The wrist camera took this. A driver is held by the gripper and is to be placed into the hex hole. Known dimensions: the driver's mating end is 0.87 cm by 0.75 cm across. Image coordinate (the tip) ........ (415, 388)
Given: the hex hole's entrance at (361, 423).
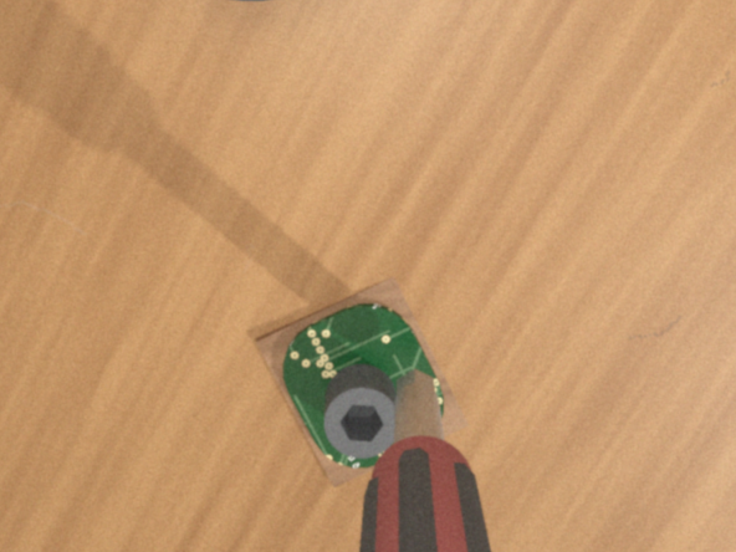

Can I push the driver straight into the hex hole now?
Not yet. Swing the driver's back end 3° right and 8° farther from the camera, pivoting on its tip. Roll it 22° counterclockwise, as seen from its back end. Shift the driver 11.8 mm left and 6.7 mm farther from the camera. Then push it straight in.
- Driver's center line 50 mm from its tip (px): (423, 496)
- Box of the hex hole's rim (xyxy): [340, 404, 382, 441]
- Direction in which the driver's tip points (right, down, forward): [0.05, -0.01, 1.00]
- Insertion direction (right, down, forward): [-0.01, -0.15, 0.99]
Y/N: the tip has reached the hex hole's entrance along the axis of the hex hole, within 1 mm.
Yes
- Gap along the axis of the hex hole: 0.7 mm
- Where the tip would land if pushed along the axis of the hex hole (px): (415, 387)
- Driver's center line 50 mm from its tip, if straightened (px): (442, 542)
